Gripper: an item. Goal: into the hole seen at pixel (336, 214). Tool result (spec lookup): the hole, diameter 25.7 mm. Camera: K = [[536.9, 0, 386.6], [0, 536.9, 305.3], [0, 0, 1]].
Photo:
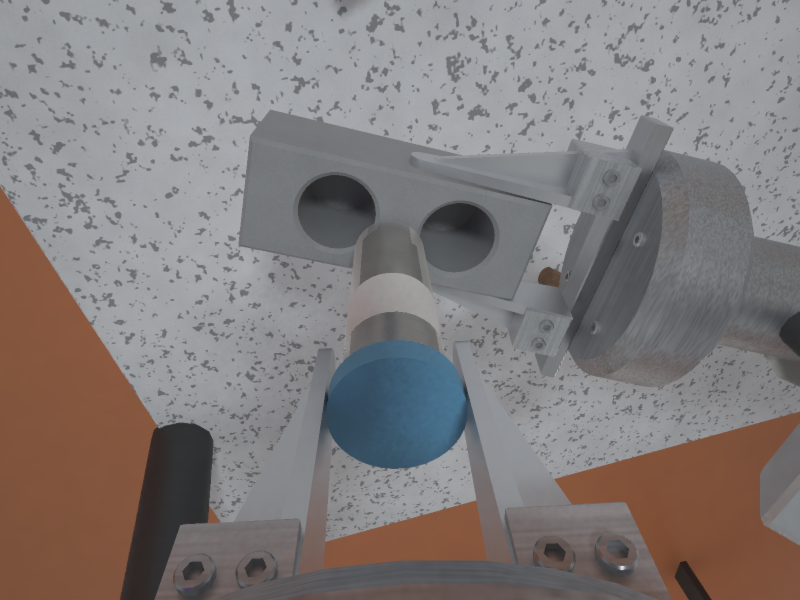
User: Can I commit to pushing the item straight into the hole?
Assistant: Not yet. Tilt the item's rear end 3° away from the viewer, pivoting on its tip. Shift the item 18.0 mm to the left and 12.6 mm toward the viewer. Then push it straight in.

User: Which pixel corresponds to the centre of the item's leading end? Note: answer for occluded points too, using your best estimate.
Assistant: (389, 252)

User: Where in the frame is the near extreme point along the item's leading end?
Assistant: (391, 223)

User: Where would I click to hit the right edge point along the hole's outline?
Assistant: (375, 216)

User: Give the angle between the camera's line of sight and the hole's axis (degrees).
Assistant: 22°

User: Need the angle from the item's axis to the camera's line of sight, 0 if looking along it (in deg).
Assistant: 23°

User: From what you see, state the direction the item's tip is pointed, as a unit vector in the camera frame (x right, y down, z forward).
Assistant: [-0.01, -0.47, 0.88]

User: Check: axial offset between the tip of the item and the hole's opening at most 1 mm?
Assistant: Yes

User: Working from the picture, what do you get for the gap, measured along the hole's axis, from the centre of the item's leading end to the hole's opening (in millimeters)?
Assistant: 0.8 mm

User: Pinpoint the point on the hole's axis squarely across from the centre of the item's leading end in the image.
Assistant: (336, 215)

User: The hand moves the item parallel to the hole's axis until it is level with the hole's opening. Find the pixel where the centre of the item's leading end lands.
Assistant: (389, 251)
